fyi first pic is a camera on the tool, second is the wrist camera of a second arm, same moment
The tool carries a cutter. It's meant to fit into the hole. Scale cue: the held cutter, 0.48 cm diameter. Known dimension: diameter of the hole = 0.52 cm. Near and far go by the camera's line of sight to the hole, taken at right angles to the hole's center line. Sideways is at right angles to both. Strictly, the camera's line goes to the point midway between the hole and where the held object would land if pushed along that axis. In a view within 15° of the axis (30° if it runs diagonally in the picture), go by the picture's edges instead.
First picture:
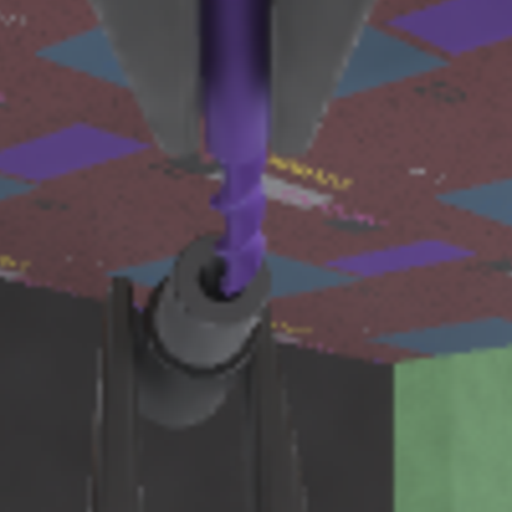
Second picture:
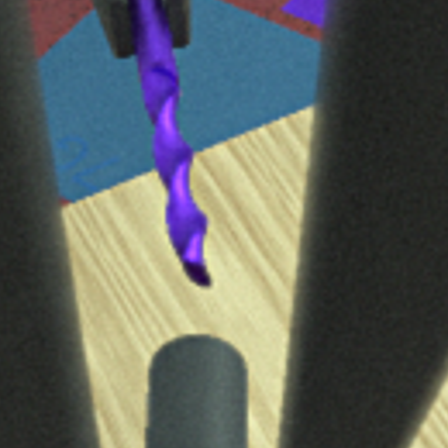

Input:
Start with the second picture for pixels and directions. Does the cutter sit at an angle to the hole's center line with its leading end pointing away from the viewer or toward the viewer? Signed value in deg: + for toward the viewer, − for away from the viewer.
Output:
1.3
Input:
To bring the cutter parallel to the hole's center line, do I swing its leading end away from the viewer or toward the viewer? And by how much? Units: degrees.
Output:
away, 1.3°
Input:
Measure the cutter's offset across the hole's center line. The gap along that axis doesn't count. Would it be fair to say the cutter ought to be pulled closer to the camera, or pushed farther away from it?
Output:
pushed
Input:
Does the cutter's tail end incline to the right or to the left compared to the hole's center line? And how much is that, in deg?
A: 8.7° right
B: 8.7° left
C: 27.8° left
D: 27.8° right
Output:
B
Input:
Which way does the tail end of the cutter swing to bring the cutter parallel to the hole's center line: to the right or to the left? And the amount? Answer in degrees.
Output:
right, 8.7°
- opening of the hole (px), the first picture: (222, 279)
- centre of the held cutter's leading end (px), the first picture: (238, 273)
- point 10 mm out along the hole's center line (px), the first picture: (236, 250)
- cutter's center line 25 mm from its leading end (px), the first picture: (236, 182)
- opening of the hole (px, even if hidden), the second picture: (198, 371)
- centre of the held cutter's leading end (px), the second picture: (197, 273)
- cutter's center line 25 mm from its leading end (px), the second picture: (169, 131)
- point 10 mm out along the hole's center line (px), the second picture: (199, 304)
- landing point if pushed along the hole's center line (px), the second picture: (195, 350)
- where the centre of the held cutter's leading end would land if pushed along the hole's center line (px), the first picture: (221, 305)
